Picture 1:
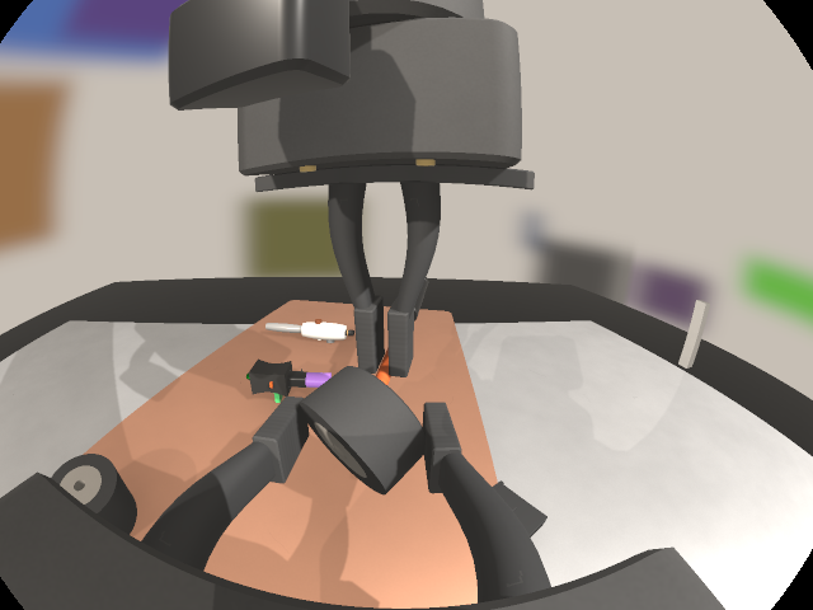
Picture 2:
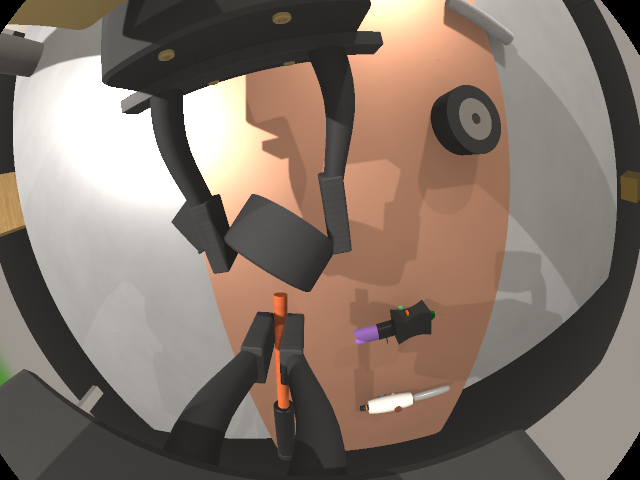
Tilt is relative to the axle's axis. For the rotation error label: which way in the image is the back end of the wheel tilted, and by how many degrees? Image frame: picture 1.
Left, 25°
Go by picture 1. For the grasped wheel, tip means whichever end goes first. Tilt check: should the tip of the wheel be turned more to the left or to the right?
left
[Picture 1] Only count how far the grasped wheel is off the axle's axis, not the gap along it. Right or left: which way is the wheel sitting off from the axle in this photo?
right
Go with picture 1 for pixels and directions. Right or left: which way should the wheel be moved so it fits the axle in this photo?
left
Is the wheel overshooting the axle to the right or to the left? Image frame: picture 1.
right
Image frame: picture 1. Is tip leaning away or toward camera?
toward
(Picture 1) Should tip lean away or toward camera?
away
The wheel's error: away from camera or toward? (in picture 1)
Toward the camera.
